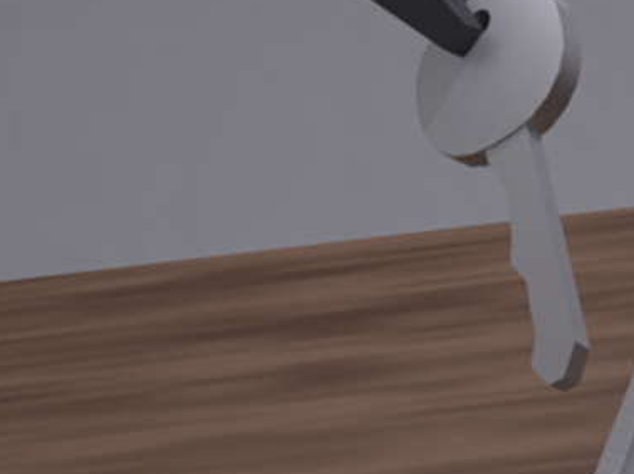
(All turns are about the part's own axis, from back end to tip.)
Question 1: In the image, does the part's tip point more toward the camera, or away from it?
Toward
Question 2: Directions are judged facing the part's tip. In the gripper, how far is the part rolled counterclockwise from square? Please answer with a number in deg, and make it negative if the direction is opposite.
-5.1
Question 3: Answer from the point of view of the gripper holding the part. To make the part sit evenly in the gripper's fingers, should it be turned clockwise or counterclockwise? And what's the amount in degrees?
5.1° clockwise
